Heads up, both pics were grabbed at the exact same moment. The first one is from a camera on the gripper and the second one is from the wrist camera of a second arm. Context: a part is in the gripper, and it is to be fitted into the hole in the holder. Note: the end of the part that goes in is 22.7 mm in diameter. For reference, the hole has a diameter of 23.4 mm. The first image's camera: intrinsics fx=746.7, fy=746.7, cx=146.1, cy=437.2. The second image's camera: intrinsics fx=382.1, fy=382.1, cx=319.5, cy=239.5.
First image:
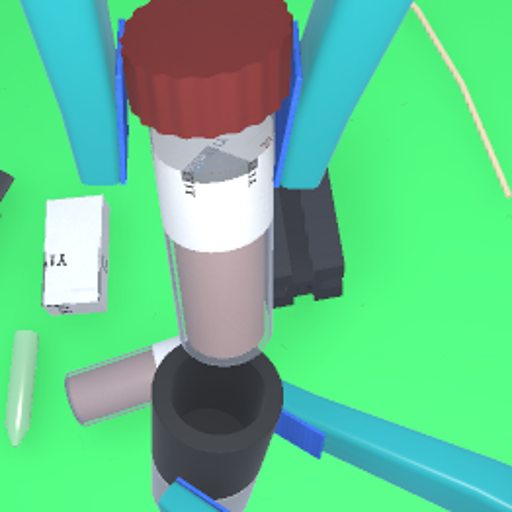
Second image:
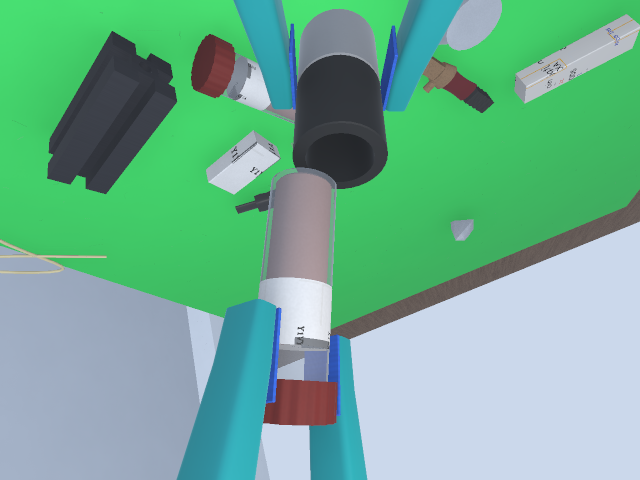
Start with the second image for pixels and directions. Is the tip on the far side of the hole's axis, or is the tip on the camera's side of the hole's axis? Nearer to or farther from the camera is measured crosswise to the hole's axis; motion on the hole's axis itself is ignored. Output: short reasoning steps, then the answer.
The second image: tip at (304, 183), hole at (339, 159)
The first image: tip at (225, 332), hole at (217, 391)
Let g be the gap along the axis, d the offset away from the second image's camera, and s the offset to the right in the second image
s ≈ -12.2 mm
In the second image it looks 7.6 mm out along the axis: 0.72 g + 0.69 d + 0.04 s = 7.6
In the first image it looks -0.6 mm across the axis (right is positive): -0.89 d - 0.45 s = -0.6
Solving: g = 4.7 mm, d = 6.8 mm
Final answer: far side
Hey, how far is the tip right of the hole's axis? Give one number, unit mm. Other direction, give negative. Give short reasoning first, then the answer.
Tip at (304, 183), hole at (339, 159)
Gap along the axis ≈ 4.7 mm
Pushed straight in, it lands at (304, 172)
Its miss has a component of 35.1 px left
Scale that way ≈ 2.88 px/mm
Offset = 35.1 / 2.88 = 12.2 mm
Final answer: -12.2
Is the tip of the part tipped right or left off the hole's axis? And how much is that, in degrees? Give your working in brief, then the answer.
Tip at (304, 183)
50 mm back along its center line: (292, 329)
If it were straight, that would be at (298, 321)
The difference has a component of 7.7 px left
At about 3.44 px/mm, that's 7.7 / 3.44 = 2.2 mm
Its back end leans asin(2.2 / 50) = 3° that way, so its tip points right
Final answer: right, 3°
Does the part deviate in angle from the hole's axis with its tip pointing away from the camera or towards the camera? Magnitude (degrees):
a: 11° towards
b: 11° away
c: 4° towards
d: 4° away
a
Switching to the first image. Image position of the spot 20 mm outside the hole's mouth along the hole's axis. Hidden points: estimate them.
(225, 348)
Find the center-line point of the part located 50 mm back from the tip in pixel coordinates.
(213, 158)
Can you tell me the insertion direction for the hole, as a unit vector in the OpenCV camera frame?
[0.00, 0.41, 0.91]
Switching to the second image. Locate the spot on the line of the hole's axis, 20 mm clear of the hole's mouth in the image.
(341, 206)
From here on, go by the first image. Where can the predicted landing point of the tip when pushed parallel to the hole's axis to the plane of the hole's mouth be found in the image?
(223, 342)
